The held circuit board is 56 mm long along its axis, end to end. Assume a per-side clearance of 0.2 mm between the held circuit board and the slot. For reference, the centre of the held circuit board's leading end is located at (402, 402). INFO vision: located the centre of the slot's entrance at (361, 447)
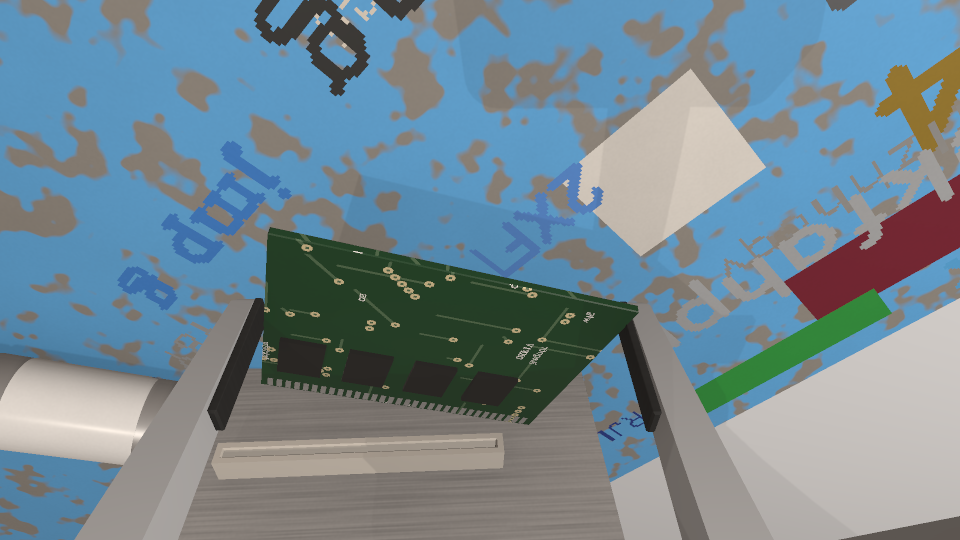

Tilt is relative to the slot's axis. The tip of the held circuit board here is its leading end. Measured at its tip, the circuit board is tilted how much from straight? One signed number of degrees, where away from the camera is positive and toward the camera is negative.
+17°
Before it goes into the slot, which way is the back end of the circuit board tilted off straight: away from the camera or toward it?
The back end is tilted 17° toward the camera.
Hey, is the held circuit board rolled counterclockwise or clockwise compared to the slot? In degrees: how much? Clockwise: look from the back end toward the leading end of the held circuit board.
3° clockwise
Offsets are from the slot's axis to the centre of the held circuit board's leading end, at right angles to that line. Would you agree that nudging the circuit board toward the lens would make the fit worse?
No
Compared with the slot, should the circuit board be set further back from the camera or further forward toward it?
Further forward
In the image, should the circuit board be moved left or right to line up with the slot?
Left
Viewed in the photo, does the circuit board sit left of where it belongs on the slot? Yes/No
No
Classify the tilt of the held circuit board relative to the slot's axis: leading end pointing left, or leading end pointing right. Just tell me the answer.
Left
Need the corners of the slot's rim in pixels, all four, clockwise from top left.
(227, 449), (491, 439), (492, 446), (225, 456)
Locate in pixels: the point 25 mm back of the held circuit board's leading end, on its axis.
(426, 355)
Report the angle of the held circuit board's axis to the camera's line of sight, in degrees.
26
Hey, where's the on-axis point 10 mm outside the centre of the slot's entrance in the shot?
(357, 423)
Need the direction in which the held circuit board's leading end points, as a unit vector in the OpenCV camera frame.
[-0.31, 0.58, 0.76]
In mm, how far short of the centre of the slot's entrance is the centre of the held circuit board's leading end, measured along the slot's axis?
9.4 mm
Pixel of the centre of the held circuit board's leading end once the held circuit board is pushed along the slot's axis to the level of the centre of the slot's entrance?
(404, 425)
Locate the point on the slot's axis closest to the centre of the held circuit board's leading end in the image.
(357, 424)
